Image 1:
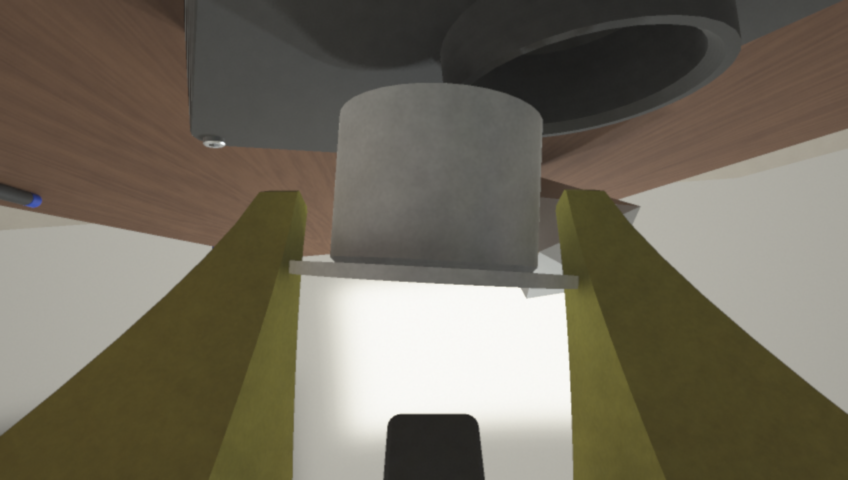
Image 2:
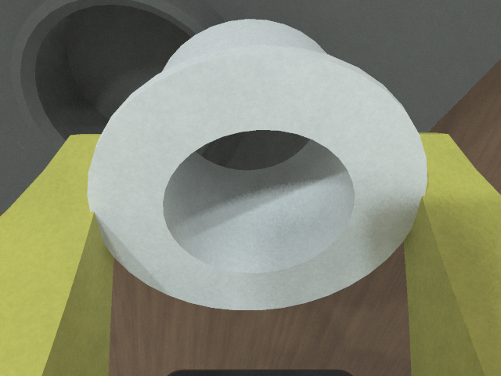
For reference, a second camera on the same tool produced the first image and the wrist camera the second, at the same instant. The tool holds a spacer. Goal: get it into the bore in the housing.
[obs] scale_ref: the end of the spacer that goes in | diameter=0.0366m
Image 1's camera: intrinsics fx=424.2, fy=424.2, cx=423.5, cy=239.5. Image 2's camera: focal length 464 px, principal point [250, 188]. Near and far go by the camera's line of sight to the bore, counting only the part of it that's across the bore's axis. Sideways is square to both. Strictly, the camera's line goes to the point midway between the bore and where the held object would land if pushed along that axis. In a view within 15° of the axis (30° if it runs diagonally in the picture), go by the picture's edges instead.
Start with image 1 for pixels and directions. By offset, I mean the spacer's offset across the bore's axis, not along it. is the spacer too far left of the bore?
yes
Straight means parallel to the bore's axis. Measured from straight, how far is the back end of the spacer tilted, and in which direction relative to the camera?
2°, toward the camera
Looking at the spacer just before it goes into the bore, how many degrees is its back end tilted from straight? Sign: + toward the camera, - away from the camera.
+2°
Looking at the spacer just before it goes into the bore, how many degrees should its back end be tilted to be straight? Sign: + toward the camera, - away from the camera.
-2°
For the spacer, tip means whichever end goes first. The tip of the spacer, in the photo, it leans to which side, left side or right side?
right
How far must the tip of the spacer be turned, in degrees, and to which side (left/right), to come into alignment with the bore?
8 degrees, left
